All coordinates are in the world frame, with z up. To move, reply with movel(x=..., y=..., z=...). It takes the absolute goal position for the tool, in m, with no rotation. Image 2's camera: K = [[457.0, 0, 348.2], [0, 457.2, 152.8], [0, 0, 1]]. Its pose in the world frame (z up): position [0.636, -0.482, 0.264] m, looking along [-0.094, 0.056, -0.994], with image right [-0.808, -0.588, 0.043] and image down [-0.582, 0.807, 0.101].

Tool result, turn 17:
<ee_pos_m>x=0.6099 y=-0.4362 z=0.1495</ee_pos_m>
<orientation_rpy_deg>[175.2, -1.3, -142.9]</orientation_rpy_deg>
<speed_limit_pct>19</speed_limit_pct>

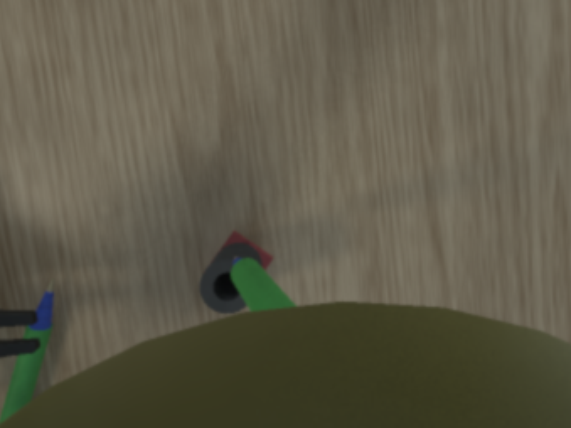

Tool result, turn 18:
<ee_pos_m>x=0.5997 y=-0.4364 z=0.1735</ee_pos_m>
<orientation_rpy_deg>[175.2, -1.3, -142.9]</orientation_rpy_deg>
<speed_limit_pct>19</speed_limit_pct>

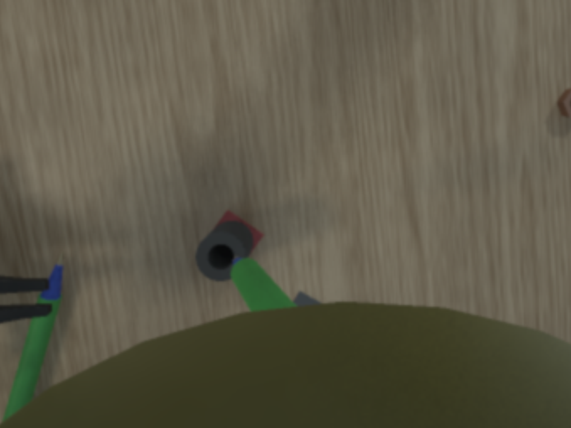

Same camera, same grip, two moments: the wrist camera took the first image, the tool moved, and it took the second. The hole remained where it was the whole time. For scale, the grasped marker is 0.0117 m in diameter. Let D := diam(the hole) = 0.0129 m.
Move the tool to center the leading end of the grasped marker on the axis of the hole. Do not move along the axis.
movel(x=0.6052, y=-0.4263, z=0.1745)

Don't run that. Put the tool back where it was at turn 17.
movel(x=0.6099, y=-0.4362, z=0.1495)
